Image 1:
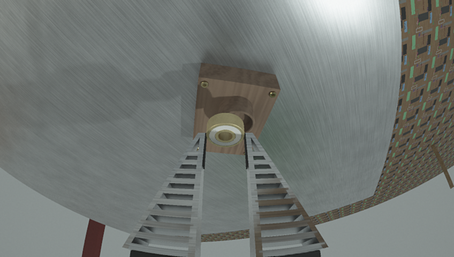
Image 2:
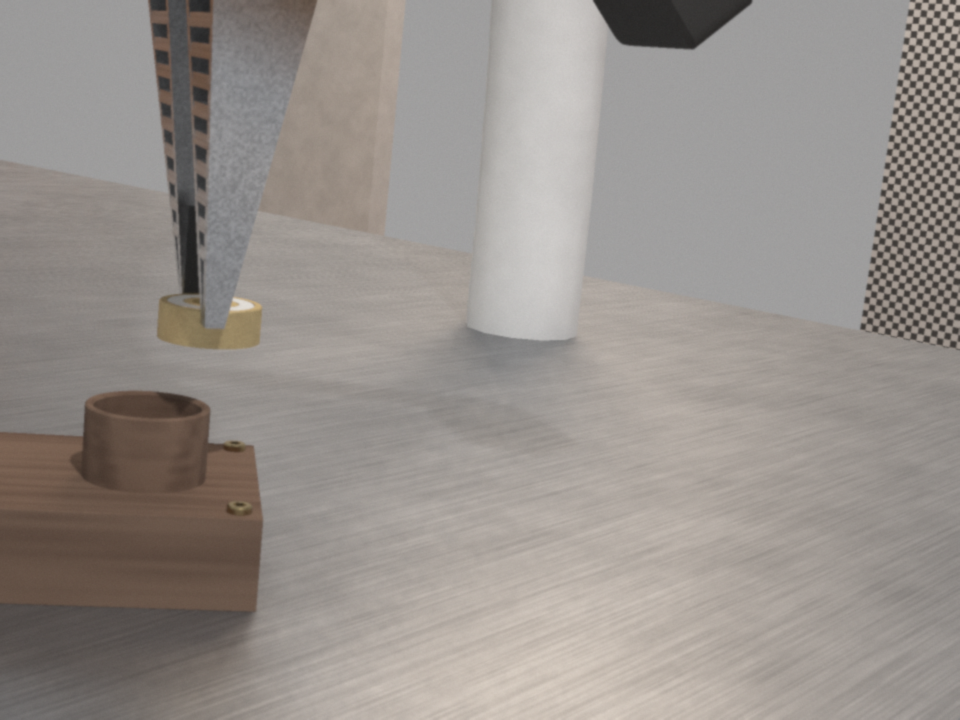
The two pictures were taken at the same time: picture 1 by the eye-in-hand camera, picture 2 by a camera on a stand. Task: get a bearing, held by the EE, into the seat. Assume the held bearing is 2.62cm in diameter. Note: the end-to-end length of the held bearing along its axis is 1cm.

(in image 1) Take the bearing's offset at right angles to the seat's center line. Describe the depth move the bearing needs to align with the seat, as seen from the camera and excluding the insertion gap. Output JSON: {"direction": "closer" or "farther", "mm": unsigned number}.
{"direction": "farther", "mm": 16}
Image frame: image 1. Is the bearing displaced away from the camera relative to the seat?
No
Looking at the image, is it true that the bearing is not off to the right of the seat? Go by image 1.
Yes
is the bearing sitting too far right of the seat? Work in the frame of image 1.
no
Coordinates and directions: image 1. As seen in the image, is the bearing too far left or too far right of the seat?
Too far left
